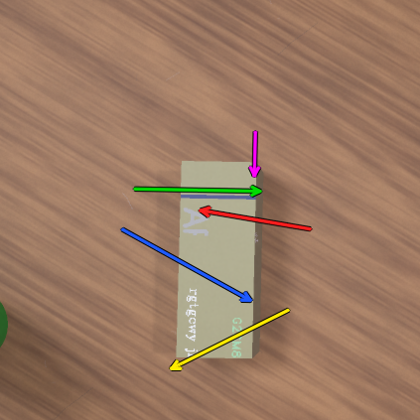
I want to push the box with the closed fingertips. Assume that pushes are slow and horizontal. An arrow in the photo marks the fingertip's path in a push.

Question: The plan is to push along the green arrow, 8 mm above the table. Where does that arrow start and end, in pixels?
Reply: From [135, 188] to [259, 191]

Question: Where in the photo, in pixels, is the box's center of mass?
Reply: [222, 260]

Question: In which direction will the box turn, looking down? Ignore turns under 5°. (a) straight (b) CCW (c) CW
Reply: c
